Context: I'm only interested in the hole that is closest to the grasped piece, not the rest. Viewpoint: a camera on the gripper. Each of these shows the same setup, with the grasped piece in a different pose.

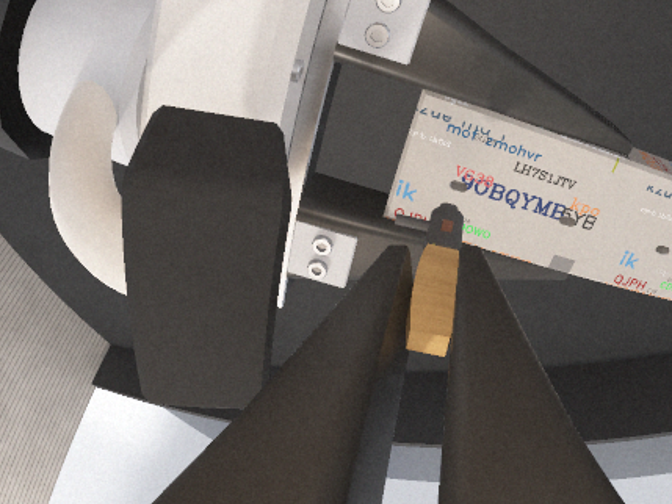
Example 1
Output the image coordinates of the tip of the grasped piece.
[448, 207]

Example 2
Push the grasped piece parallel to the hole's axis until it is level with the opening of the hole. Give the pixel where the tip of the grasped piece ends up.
[452, 185]

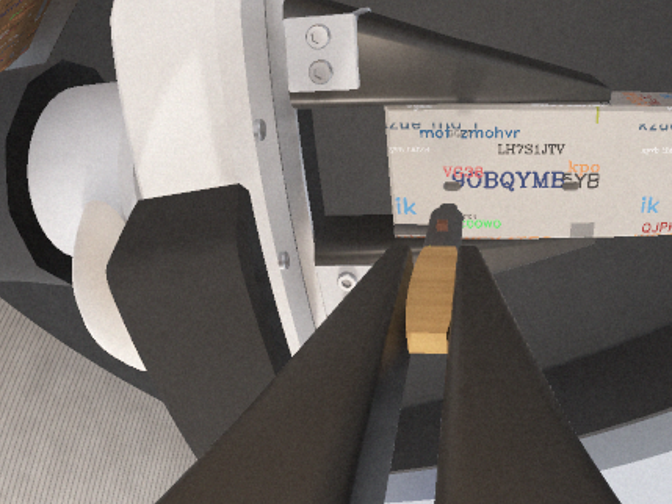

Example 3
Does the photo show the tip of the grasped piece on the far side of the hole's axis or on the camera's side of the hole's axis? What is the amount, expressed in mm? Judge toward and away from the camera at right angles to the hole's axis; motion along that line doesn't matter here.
0.0 mm

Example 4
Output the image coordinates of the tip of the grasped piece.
[448, 207]

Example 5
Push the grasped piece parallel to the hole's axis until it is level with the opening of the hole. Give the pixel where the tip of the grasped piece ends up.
[452, 186]
